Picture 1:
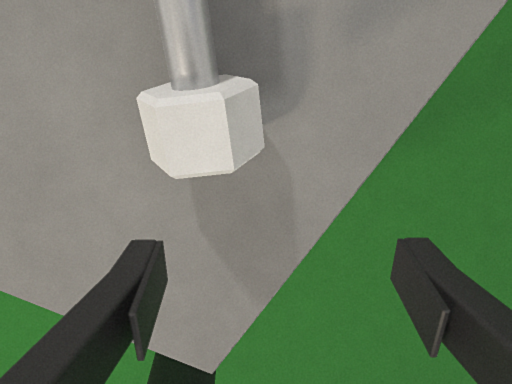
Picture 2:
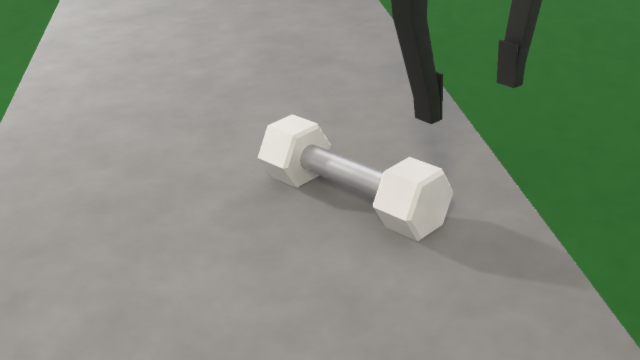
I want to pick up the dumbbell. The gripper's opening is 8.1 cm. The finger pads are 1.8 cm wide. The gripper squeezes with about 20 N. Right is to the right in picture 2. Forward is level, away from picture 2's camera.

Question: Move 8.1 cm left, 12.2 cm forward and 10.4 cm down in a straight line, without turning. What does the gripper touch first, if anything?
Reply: The dumbbell
